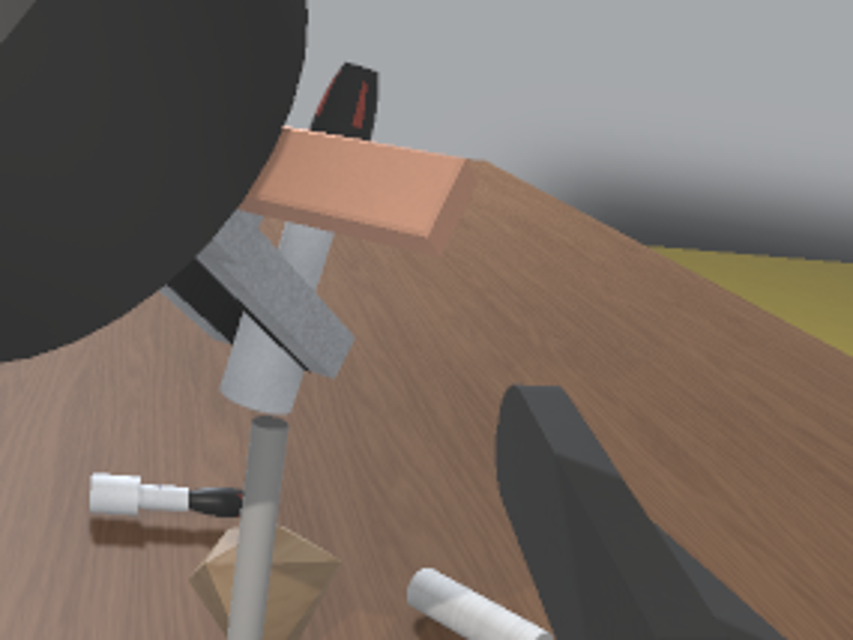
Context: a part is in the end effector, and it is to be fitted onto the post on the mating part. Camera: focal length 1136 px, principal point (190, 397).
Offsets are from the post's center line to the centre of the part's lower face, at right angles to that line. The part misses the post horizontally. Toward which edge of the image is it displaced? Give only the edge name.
left

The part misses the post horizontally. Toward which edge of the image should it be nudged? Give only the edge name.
right

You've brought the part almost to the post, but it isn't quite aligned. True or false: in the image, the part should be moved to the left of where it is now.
False

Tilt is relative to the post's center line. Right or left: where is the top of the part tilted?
right

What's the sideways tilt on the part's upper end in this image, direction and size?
Right, 11°

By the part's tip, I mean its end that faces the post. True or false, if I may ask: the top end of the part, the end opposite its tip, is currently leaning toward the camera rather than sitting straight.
False
